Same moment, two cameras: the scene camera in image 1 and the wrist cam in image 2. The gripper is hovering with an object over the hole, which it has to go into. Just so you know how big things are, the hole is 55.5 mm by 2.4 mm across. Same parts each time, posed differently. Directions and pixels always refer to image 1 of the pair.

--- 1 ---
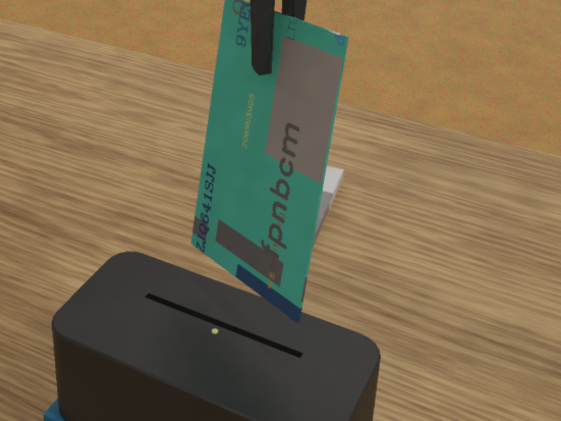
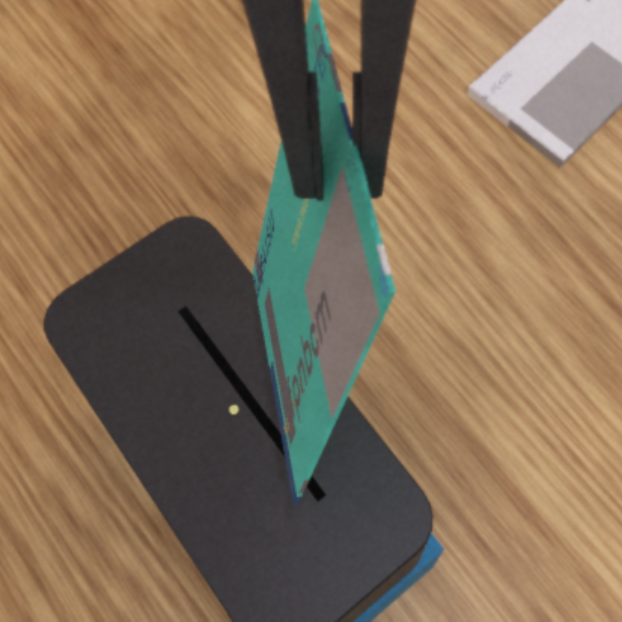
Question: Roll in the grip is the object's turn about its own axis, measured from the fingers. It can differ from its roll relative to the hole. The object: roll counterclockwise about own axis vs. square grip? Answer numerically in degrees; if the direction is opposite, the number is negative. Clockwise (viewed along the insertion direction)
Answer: 13
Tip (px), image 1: (241, 280)
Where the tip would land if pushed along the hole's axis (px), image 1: (239, 317)

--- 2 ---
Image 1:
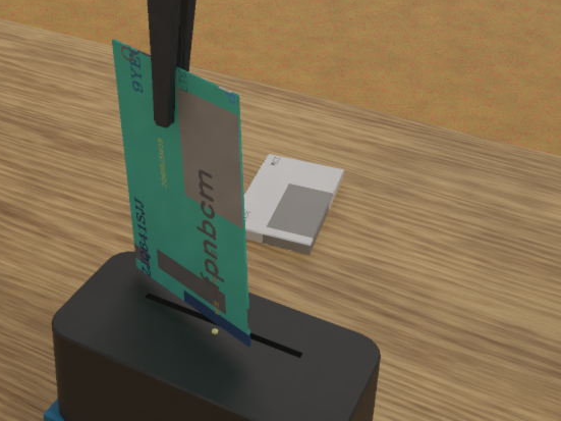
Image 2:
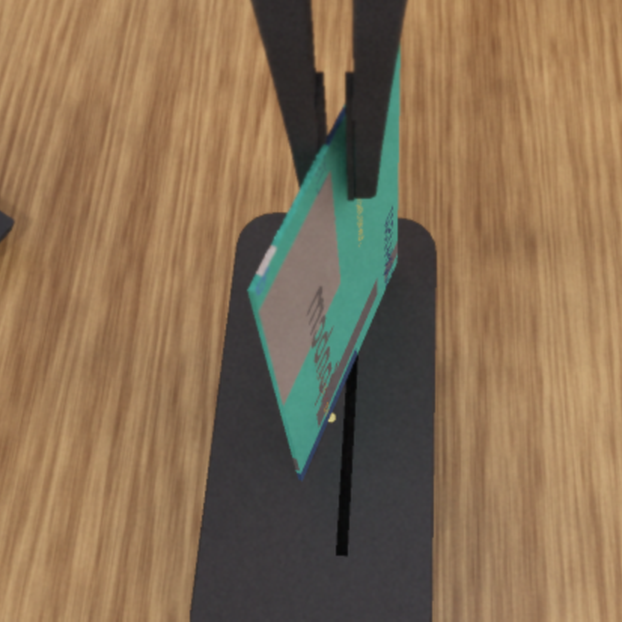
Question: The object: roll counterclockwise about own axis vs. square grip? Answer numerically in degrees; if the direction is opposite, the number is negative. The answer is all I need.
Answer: -22
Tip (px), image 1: (190, 304)
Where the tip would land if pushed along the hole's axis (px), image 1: (190, 312)

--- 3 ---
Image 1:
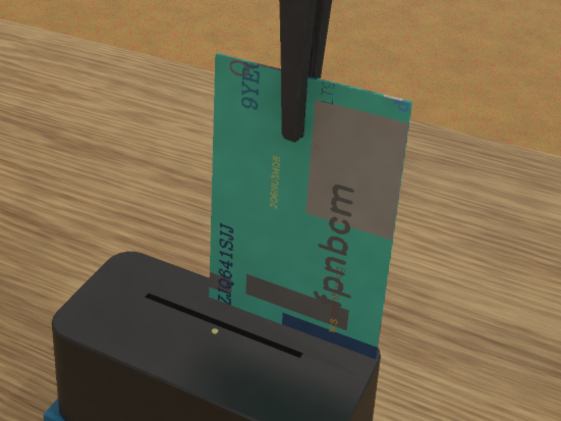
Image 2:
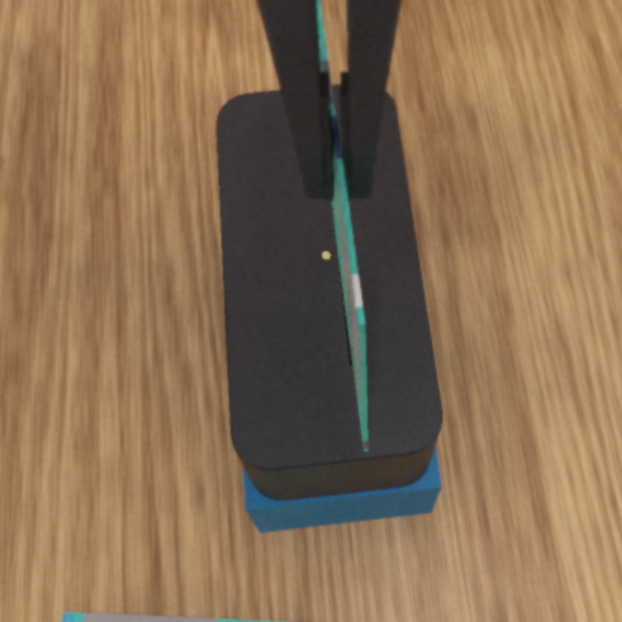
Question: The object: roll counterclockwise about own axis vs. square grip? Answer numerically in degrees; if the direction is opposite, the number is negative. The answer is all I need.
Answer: 7
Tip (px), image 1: (289, 326)
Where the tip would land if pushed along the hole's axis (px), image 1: (287, 351)

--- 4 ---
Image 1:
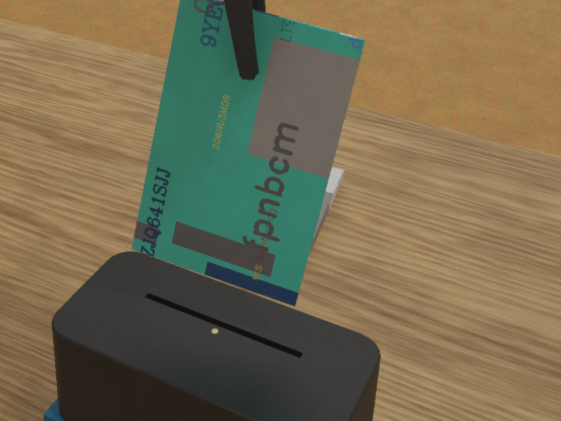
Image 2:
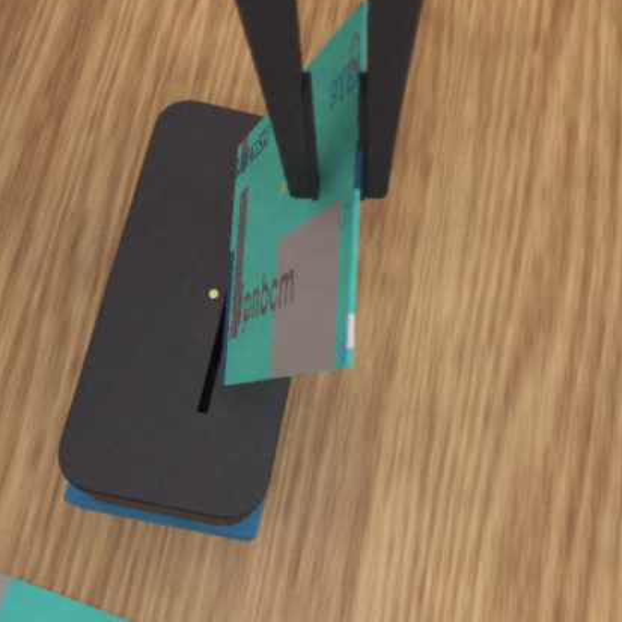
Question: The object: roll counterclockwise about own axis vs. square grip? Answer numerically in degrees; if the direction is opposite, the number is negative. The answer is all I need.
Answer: -2
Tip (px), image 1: (211, 276)
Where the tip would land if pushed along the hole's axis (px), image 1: (210, 322)
